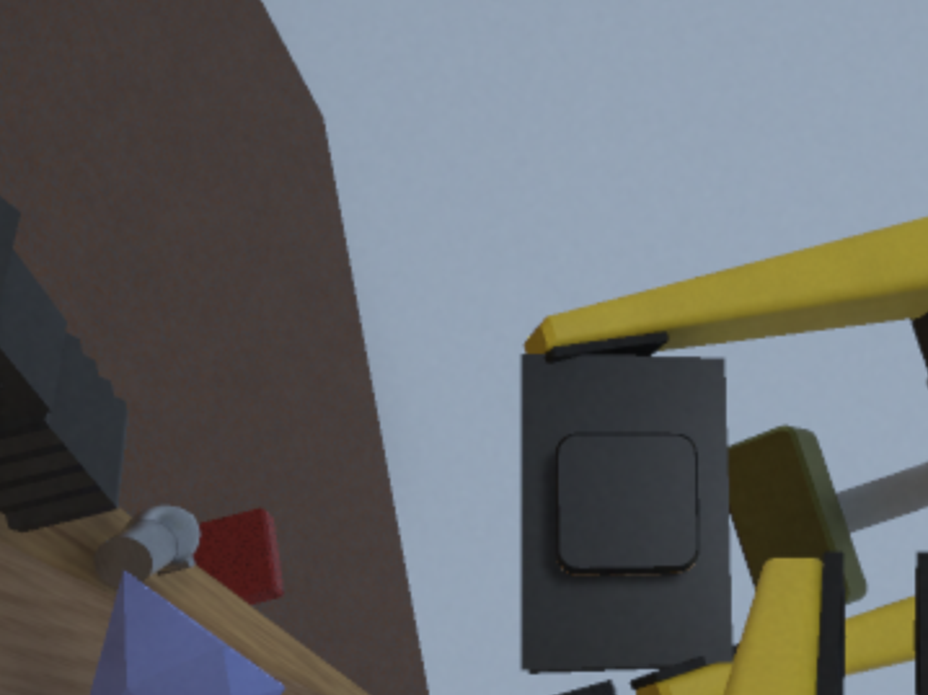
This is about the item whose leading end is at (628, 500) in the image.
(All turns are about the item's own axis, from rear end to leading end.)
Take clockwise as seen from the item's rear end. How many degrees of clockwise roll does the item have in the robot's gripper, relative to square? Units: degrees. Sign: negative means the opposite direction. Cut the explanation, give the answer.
-17
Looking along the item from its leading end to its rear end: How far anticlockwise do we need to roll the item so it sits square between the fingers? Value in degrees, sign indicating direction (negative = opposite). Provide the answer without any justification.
17
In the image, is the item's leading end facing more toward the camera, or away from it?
Toward
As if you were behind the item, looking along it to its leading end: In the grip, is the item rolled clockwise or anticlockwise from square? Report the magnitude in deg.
Anticlockwise, 17°
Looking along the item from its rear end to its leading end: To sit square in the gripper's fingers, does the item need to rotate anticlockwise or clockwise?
Clockwise
